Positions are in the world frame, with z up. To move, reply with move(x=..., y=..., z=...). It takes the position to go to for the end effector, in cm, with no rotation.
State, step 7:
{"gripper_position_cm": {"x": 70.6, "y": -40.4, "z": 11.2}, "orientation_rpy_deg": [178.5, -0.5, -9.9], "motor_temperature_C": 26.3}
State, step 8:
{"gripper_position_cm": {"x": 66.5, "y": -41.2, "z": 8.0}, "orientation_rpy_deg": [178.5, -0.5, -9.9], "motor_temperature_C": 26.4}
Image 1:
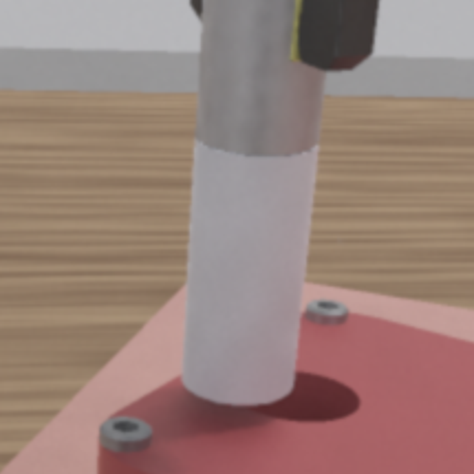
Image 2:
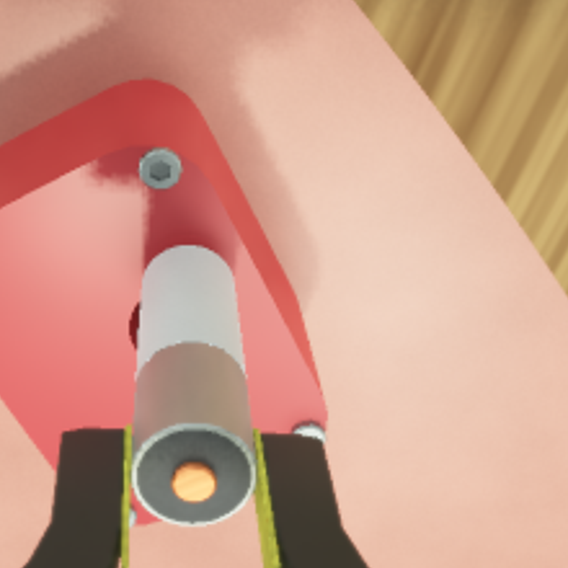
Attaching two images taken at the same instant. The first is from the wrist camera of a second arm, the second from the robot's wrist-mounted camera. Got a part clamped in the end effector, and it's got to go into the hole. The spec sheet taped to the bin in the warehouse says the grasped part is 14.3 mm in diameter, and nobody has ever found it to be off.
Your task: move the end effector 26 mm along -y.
move(x=66.5, y=-43.8, z=8.0)

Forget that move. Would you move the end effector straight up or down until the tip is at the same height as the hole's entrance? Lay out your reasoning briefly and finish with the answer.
Now at {"x": 66.5, "y": -41.2, "z": 8.0}
Move by {"x": 0.0, "y": 0.0, "z": -0.3}
x: 66.5 + 0.0 = 66.5
y: -41.2 + 0.0 = -41.2
z: 8.0 - 0.3 = 7.7
Final answer: move(x=66.5, y=-41.2, z=7.7)
